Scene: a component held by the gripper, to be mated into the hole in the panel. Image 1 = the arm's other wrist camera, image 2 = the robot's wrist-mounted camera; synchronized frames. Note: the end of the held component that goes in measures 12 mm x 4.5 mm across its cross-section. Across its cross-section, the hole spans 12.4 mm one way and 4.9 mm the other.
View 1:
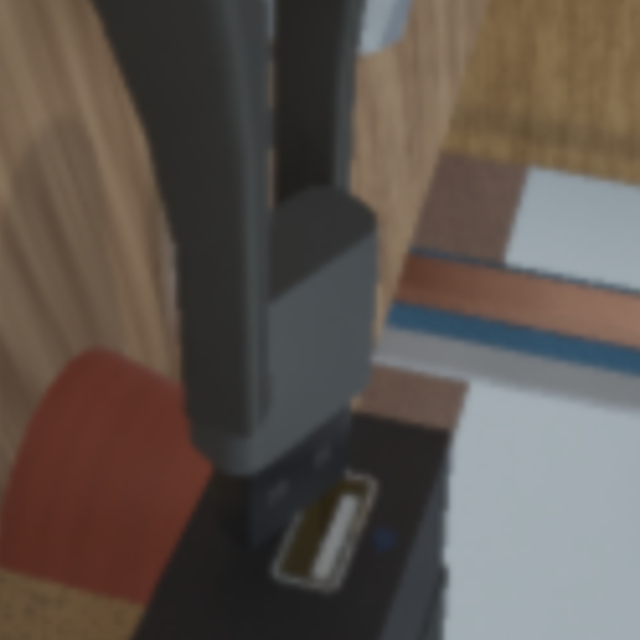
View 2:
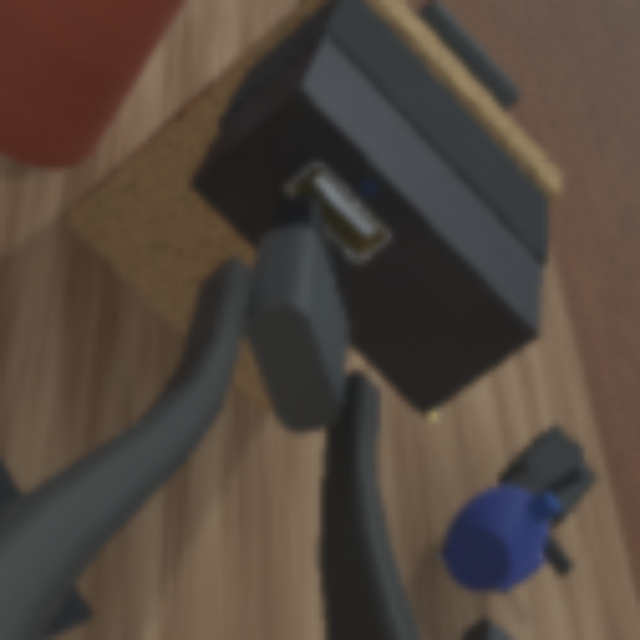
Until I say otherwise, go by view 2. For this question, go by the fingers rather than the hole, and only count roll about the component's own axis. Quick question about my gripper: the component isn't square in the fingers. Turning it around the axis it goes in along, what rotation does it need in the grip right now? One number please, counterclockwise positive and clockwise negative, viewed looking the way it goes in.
27°
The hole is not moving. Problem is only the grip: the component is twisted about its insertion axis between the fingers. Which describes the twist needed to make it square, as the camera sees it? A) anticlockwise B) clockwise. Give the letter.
A
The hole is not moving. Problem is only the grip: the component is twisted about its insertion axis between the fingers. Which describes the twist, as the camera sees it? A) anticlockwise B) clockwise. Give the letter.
B
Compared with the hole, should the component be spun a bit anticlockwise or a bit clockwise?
anticlockwise
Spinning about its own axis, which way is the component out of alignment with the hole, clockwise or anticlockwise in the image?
It's out clockwise.
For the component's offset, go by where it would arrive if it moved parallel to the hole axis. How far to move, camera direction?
3.4 mm toward the camera.
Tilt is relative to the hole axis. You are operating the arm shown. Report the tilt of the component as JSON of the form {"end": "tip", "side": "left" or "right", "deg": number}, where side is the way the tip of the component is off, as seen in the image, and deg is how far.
{"end": "tip", "side": "left", "deg": 5}
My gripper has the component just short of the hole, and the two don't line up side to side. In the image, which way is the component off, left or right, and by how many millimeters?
Left, 2.1 mm
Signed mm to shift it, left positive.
-2.1 mm
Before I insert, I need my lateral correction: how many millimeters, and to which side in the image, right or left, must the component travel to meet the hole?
2.1 mm, right
